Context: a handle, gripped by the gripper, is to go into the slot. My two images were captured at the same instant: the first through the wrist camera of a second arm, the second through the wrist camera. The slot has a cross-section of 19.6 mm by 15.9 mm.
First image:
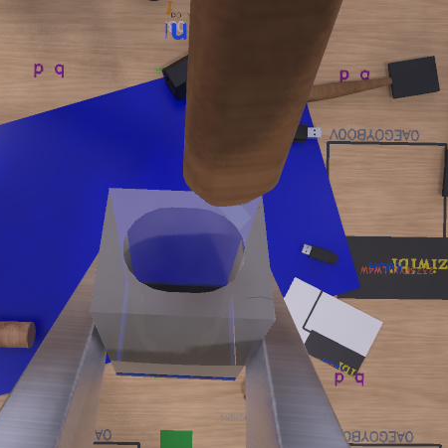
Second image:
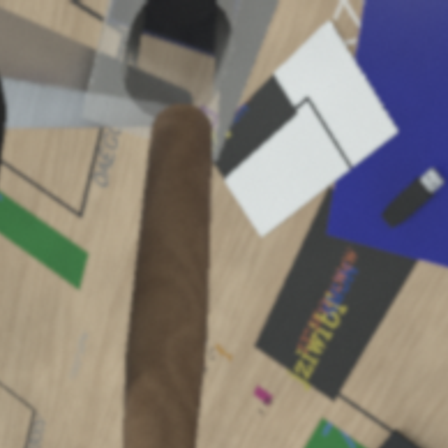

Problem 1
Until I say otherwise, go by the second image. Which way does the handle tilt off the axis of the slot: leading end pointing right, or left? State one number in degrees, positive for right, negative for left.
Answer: -0.4
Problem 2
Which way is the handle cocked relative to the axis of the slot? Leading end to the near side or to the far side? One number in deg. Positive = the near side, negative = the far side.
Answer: -0.6
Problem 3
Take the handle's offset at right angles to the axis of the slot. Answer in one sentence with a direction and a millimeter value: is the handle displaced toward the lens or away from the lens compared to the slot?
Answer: It is displaced 6 mm away from the lens.
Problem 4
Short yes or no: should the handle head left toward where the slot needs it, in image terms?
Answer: Yes
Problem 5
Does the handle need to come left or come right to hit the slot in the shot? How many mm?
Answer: Left, 2 mm
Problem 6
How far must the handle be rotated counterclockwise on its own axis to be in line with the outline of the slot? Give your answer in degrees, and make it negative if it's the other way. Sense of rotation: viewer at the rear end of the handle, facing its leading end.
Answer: -10.3
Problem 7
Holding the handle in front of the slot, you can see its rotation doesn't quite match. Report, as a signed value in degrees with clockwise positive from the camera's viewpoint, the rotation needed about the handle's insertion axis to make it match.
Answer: +10.3 degrees
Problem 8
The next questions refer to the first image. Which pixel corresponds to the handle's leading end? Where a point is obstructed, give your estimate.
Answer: (227, 190)
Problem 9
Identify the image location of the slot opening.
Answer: (184, 247)
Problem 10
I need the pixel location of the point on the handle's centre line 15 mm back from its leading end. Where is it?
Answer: (244, 102)
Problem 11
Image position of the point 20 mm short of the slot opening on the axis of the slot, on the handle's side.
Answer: (191, 159)
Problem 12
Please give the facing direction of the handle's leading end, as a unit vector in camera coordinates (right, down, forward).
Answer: [0.00, 0.54, 0.84]
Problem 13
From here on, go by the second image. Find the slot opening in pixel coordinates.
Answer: (176, 57)
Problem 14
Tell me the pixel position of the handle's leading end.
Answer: (180, 133)
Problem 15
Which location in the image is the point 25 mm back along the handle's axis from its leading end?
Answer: (174, 225)
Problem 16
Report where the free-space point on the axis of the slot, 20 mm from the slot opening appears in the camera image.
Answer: (169, 122)
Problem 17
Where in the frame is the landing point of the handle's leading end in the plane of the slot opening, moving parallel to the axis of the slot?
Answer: (183, 99)
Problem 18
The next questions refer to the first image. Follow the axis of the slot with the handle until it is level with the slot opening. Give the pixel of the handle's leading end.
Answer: (218, 232)
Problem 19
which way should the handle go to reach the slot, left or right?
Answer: left
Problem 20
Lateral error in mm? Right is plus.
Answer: 5 mm
